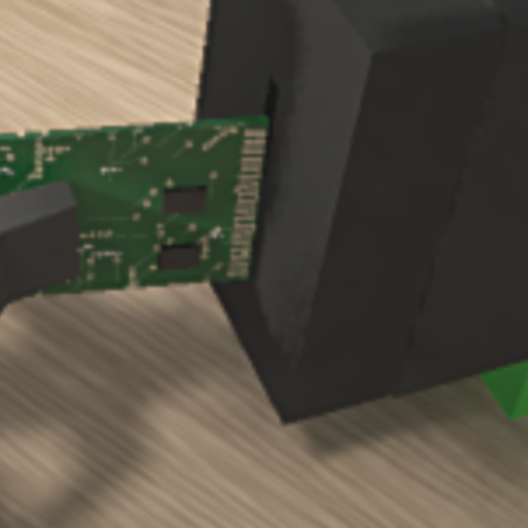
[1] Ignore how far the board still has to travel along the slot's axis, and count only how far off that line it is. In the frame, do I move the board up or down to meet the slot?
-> up
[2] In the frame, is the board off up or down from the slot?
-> down
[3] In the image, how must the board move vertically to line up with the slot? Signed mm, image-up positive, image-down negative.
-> +5.8 mm
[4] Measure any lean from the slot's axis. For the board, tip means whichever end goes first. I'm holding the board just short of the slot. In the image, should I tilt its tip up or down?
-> Up
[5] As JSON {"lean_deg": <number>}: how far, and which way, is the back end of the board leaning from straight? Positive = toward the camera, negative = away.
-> {"lean_deg": -8.5}
